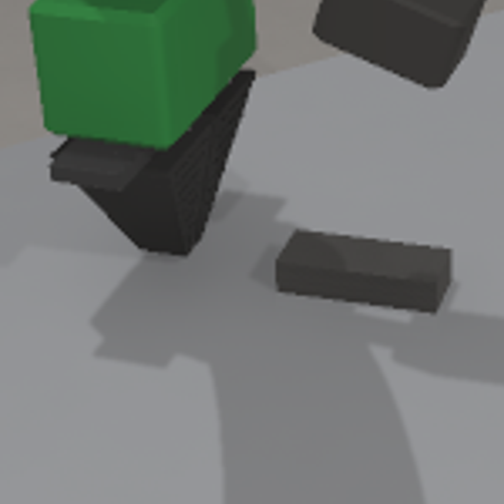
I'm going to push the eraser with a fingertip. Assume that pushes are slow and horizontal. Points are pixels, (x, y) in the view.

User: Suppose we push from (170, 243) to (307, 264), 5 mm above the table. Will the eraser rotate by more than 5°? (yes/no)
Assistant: no
